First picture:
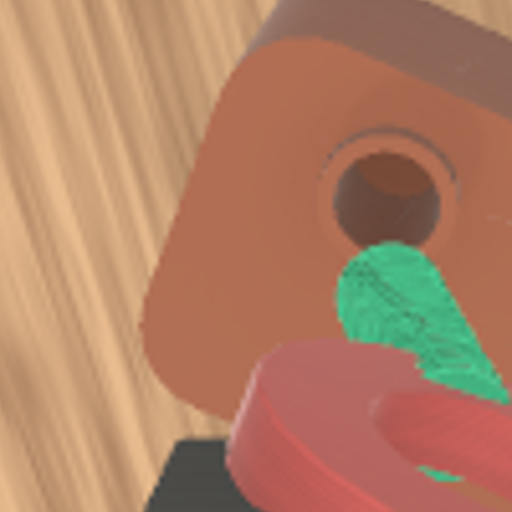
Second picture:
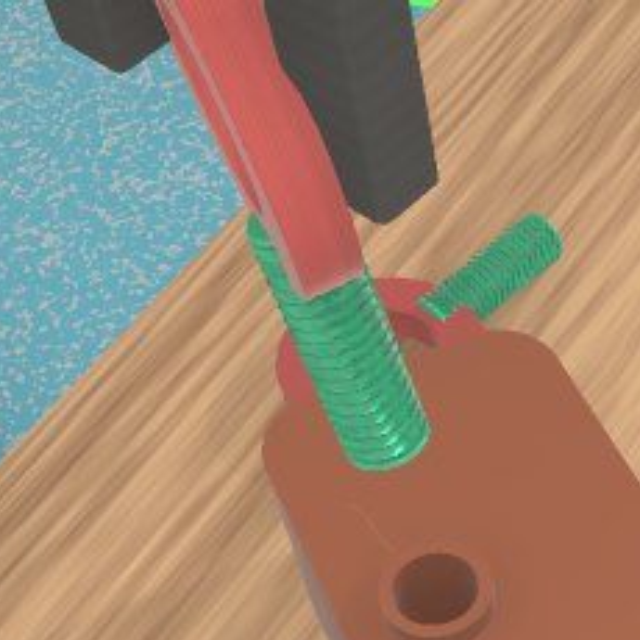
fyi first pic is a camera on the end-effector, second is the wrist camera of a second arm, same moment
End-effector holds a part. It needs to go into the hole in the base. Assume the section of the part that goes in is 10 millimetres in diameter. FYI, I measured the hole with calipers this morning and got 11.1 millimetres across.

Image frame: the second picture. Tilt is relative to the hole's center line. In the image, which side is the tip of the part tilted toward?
Right
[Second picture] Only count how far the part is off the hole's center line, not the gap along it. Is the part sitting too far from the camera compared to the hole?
Yes
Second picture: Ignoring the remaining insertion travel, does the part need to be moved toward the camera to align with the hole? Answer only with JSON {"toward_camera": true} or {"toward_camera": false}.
{"toward_camera": true}
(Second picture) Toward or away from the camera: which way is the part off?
Away from the camera
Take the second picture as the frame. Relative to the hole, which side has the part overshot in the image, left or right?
Left
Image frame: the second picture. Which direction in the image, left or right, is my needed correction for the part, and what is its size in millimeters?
Right, 1.7 mm
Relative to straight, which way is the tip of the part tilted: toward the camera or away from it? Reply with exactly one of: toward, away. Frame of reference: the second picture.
toward
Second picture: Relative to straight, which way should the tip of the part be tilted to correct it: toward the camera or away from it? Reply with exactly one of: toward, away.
away
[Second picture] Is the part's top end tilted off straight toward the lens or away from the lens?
Away from the lens, 11 degrees.
